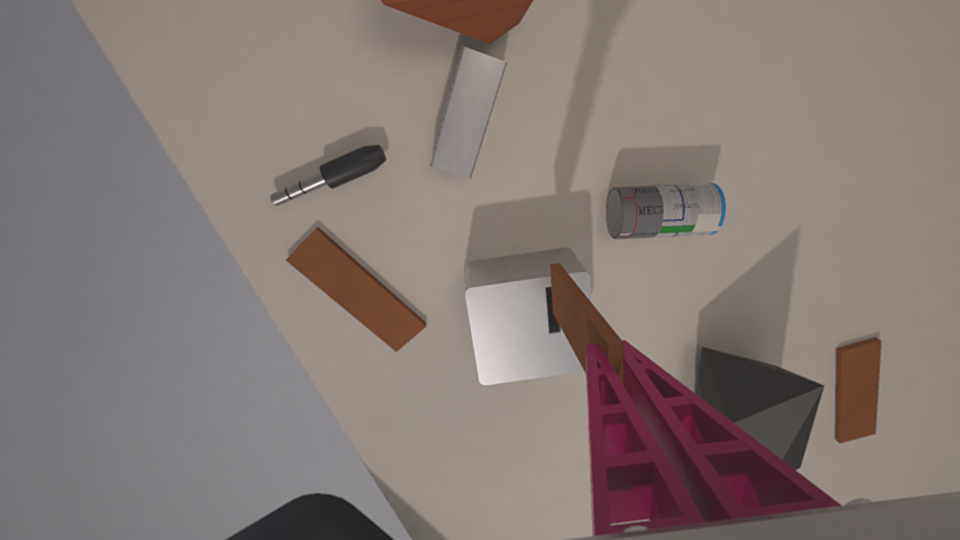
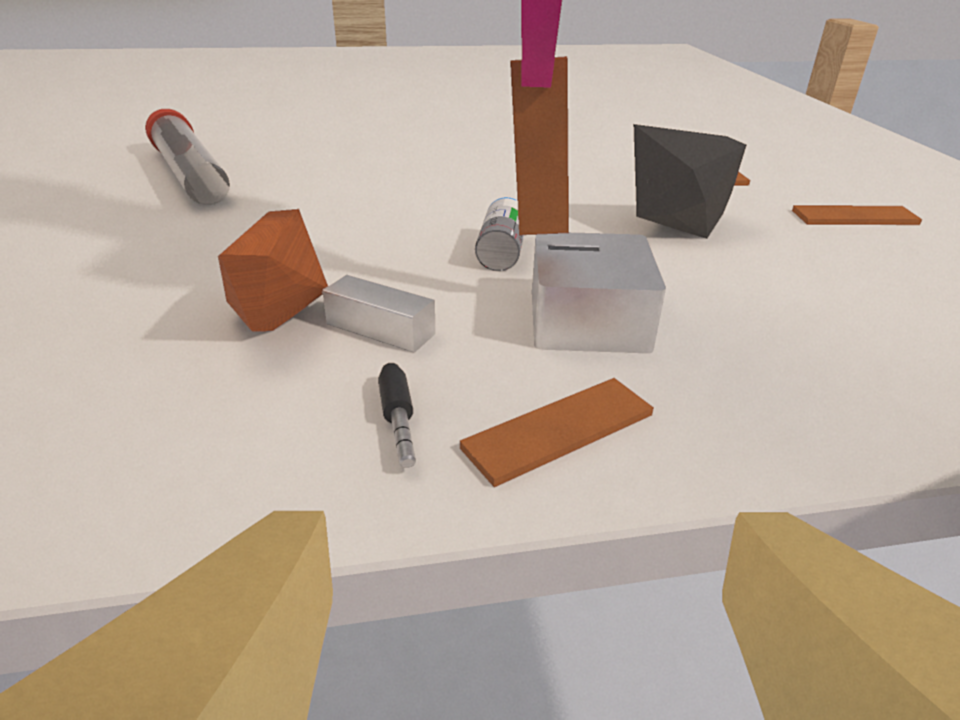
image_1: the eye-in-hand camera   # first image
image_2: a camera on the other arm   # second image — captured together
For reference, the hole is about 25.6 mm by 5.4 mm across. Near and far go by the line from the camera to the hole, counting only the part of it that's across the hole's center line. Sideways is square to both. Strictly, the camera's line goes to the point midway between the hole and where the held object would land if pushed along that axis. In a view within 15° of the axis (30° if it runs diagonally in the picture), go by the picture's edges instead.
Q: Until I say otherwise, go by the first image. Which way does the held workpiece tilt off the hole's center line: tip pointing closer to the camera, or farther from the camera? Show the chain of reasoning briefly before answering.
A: If it were straight, the held workpiece would be seen about 28° from end-on
It's seen about 23° from end-on
Its back end leans 28 - 23 = 5° closer to the camera, so its tip points farther from the camera
=> farther

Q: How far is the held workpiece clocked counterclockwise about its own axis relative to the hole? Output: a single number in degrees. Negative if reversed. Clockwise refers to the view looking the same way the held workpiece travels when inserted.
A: -1

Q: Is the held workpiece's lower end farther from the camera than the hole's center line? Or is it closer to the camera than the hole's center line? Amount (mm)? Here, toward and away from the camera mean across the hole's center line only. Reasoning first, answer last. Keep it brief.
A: The first image: tip at (556,288), hole at (553,310)
The second image: tip at (543,232), hole at (573,247)
Let g be the gap along the axis, d the offset away from the first image's camera, and s the offset to the right in the first image
s ≈ 5.6 mm
In the first image it looks -8.7 mm out along the axis: 0.51 g + 0.86 d - 0.02 s = -8.7
In the second image it looks 6.1 mm out along the axis: 0.91 g + 0.18 d + 0.38 s = 6.1
Solving: g = 7.2 mm, d = -14.2 mm
=> closer, 14.2 mm

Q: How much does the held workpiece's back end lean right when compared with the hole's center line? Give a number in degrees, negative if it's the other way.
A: 2
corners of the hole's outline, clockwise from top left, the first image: (545,288), (557,286), (560,331), (549,333)
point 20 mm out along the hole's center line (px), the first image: (562,331)
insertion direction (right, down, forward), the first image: [-0.05, -0.39, 0.92]
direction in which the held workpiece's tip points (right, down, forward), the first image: [-0.05, -0.29, 0.95]
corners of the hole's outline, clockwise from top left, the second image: (547,244), (598,246), (599,251), (548,249)
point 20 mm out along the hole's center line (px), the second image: (577,209)
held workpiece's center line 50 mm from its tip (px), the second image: (540,129)
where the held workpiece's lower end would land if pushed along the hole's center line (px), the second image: (542,246)
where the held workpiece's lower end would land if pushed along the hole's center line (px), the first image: (553,282)

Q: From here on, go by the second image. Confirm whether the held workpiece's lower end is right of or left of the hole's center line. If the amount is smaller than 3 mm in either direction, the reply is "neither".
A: left
